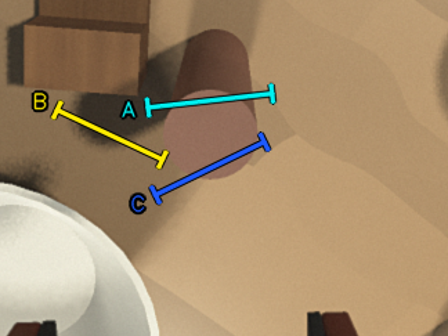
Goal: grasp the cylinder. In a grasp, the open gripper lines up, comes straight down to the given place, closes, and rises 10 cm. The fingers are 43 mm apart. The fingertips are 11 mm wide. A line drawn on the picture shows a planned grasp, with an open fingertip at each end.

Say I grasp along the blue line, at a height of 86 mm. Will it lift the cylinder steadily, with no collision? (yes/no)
no
